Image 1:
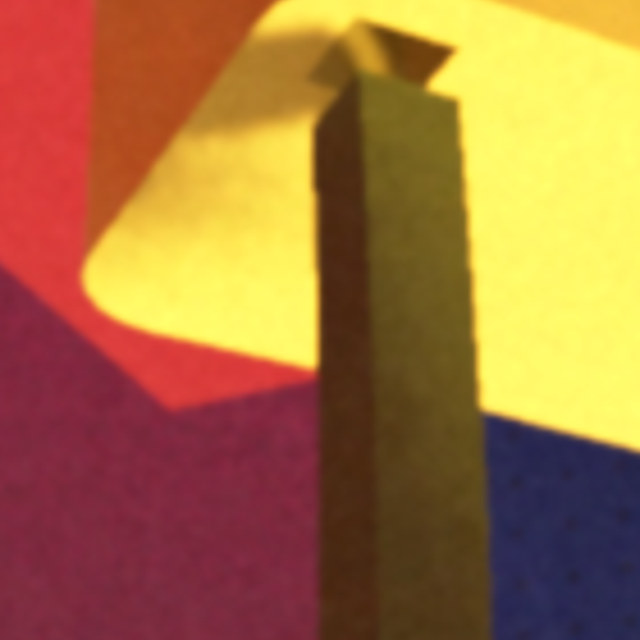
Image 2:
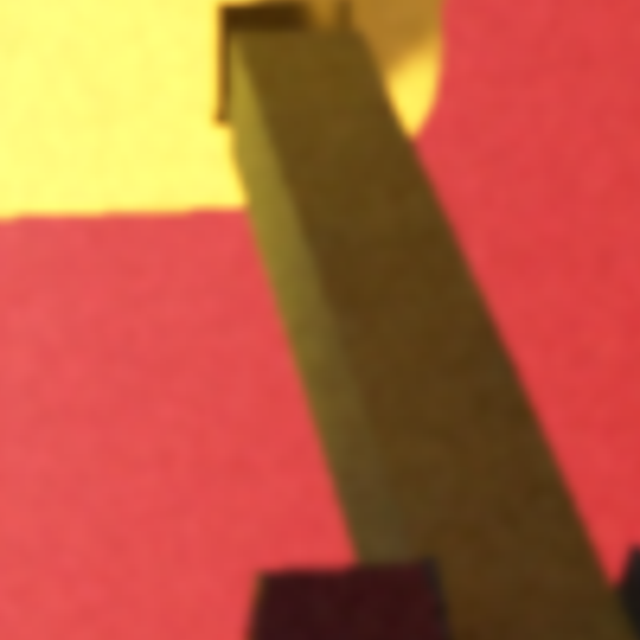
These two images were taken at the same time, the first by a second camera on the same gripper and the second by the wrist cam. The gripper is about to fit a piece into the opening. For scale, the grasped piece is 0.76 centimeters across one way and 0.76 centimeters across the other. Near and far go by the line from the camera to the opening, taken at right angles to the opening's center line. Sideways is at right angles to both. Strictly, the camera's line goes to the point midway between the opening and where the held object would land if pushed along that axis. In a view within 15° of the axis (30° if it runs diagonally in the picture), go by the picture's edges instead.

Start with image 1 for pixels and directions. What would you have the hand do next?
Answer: It's lined up and straight, so slide it straight in.
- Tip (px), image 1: [384, 112]
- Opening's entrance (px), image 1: [381, 64]
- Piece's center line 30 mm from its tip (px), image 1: [402, 518]
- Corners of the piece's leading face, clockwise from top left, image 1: [359, 67], [460, 97], [407, 155], [309, 128]
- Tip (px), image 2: [294, 91]
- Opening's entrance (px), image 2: [282, 63]
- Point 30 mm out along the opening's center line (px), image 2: [381, 308]
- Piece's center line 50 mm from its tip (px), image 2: [481, 585]
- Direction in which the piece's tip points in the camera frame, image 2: [0.00, -0.48, 0.88]
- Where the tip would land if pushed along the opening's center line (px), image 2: [282, 62]
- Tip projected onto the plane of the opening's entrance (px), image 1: [381, 64]
